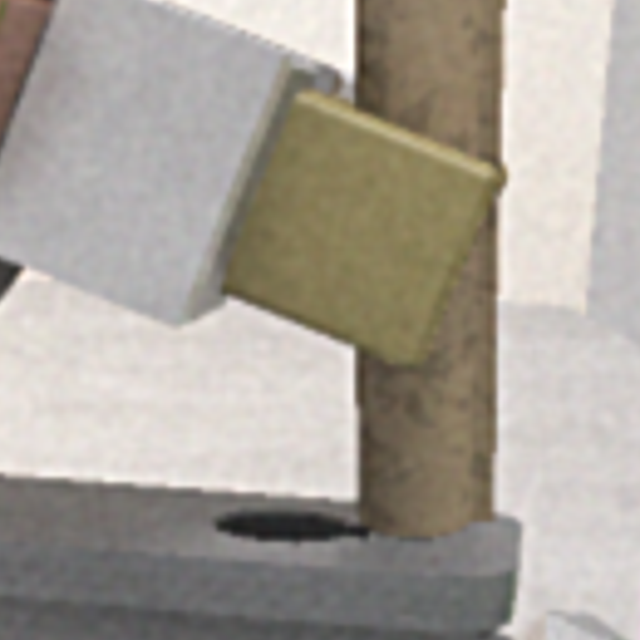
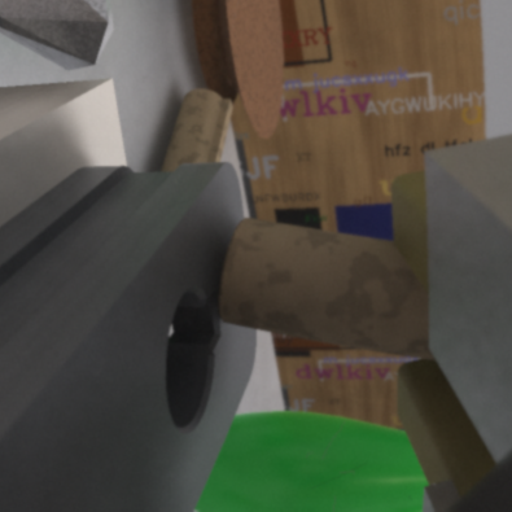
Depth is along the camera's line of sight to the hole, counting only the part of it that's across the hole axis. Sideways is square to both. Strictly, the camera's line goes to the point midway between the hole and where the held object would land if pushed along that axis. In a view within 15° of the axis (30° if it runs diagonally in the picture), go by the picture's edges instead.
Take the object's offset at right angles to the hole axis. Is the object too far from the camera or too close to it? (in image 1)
Too far from the camera, by 2 mm.

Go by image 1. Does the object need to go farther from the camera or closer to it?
Closer to the camera, by 2 mm.

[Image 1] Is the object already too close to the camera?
No

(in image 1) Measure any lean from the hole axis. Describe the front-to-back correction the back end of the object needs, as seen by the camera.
Leaning away from the camera

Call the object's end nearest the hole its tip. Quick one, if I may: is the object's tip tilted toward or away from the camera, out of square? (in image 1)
Away

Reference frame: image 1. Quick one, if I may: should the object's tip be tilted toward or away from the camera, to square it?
Toward

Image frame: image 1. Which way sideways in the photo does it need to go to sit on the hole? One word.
left

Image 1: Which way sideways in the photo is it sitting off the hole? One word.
right

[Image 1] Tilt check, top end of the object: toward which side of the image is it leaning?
Left

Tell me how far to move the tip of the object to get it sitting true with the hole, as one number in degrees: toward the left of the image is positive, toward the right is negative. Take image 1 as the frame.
4°
